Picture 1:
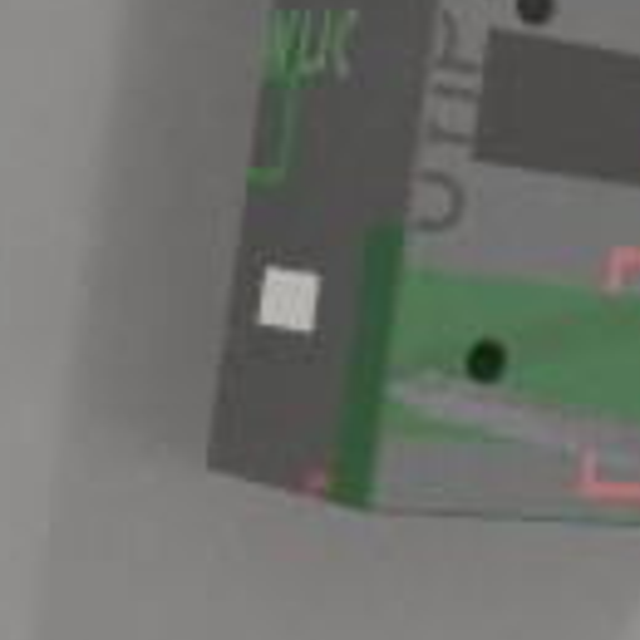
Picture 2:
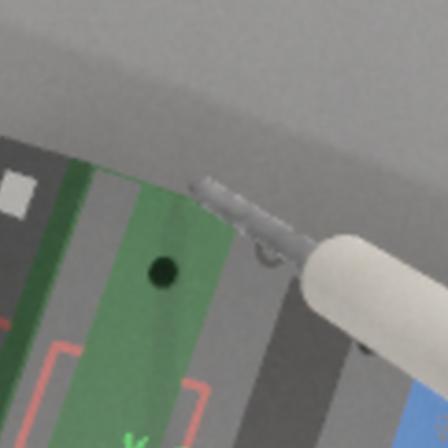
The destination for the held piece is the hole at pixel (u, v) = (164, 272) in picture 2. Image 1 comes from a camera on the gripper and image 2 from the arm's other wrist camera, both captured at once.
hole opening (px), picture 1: (487, 363)
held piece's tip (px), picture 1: (385, 385)
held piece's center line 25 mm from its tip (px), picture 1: (635, 444)
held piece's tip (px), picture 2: (188, 181)
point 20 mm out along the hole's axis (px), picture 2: (264, 310)
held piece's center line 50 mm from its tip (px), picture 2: (442, 339)
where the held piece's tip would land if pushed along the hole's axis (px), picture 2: (178, 178)
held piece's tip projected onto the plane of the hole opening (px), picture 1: (368, 381)

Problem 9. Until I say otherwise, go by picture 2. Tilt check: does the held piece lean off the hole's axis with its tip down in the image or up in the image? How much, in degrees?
up, 7 degrees

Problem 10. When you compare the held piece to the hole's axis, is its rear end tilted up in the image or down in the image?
down

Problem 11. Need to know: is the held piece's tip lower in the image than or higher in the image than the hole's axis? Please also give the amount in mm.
higher, 9 mm

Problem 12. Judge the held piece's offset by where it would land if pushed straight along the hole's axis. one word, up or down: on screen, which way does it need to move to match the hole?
down

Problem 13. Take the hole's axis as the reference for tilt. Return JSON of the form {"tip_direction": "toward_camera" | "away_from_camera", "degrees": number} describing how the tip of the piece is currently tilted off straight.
{"tip_direction": "away_from_camera", "degrees": 2}

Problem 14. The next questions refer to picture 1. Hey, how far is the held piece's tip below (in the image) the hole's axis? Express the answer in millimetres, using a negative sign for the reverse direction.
3

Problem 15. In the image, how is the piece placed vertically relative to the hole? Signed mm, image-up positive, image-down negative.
-3 mm
